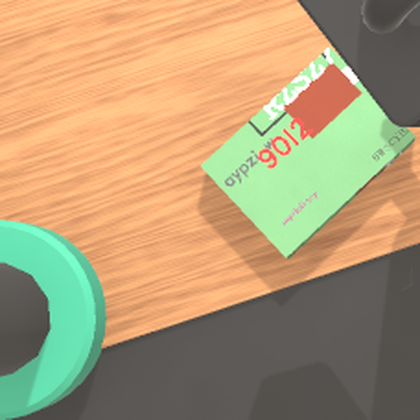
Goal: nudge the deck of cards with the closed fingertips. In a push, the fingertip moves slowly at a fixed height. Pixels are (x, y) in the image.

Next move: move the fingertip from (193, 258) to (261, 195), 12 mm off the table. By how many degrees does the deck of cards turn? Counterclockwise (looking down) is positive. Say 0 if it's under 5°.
0
